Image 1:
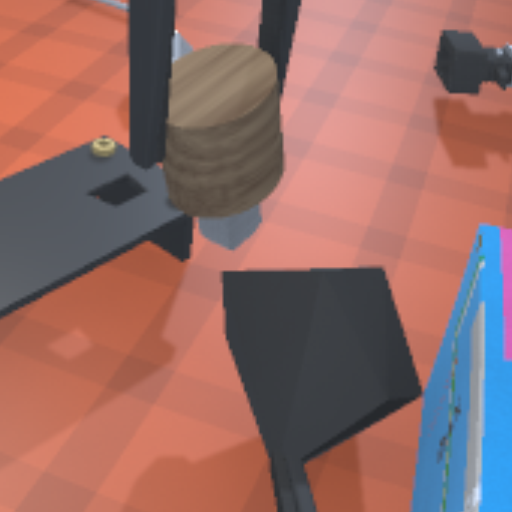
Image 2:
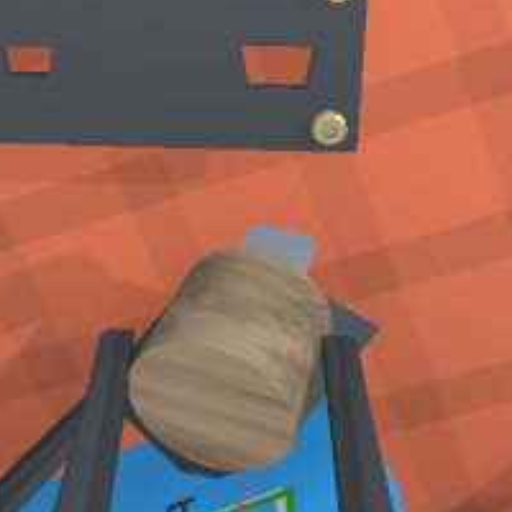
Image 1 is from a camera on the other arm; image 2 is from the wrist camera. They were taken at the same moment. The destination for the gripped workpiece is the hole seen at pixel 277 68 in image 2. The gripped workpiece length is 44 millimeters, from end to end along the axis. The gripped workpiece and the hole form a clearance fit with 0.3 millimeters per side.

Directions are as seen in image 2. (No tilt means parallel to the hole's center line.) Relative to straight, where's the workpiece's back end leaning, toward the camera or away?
It's leaning toward the camera.
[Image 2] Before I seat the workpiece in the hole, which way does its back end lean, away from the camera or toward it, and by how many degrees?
Toward the camera, by 2 degrees.
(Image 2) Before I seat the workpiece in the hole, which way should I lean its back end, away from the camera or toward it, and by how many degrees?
Away from the camera, by 2 degrees.
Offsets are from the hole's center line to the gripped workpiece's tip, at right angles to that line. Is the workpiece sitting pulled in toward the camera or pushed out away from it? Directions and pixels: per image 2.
Pushed out away from the camera, 34 mm.
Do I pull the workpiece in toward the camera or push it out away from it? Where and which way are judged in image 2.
Pull it in toward the camera, 34 mm.
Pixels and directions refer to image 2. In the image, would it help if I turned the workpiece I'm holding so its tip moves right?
No
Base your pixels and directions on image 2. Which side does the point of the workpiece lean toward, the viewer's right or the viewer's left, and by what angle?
The viewer's right, 17°
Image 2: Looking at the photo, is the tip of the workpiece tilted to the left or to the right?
To the right.
